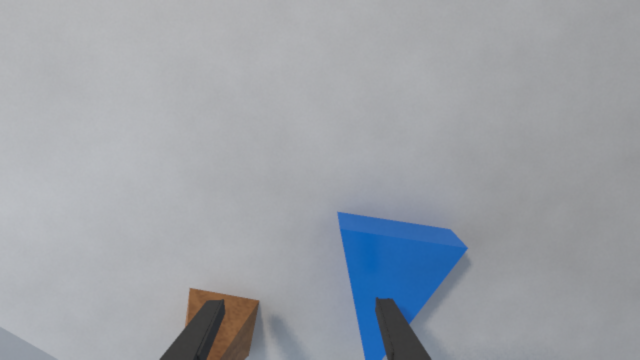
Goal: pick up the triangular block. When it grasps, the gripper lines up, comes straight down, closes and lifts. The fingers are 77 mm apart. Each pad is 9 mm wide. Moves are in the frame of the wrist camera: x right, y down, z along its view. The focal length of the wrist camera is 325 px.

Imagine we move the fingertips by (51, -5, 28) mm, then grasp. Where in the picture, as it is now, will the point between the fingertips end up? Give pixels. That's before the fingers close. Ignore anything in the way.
(388, 278)

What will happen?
It's held firmly, and lifts cleanly.
